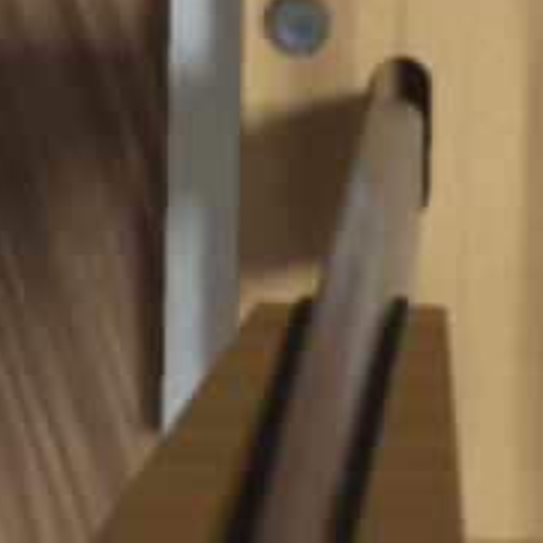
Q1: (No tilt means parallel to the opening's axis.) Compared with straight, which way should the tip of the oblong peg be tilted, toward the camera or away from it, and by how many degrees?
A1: Away from the camera, 2°
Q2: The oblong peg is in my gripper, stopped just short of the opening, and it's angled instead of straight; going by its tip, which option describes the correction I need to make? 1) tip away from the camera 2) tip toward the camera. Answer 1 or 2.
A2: 1
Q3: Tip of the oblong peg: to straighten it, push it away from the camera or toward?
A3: Away
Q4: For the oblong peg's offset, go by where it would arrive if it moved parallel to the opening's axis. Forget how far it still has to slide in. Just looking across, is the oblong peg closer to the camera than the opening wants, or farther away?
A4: farther away
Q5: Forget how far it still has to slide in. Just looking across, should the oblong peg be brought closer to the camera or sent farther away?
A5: closer
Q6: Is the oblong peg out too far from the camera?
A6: Yes
